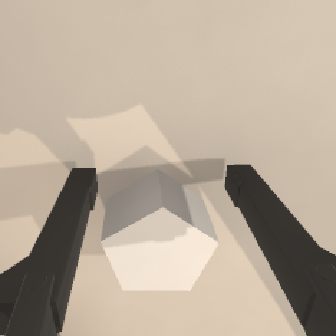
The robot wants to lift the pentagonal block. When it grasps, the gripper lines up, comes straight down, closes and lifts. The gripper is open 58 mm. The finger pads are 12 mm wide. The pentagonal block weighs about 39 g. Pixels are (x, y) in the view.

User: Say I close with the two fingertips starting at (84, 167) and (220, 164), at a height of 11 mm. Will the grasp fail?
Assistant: Yes.
